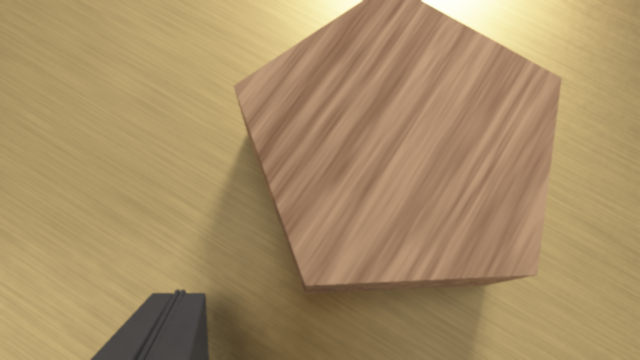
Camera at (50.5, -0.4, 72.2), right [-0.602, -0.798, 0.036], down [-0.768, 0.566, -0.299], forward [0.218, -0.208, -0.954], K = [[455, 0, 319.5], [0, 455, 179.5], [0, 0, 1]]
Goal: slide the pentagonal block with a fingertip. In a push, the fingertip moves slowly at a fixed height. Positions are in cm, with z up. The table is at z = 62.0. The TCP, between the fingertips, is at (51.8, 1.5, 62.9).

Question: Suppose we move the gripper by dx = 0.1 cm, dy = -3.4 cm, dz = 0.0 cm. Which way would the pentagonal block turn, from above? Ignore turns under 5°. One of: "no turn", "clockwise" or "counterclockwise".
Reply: no turn

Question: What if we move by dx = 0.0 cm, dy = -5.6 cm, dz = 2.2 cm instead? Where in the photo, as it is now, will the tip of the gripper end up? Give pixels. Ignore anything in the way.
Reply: (431, 122)

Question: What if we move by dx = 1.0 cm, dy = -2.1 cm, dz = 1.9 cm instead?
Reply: (230, 199)
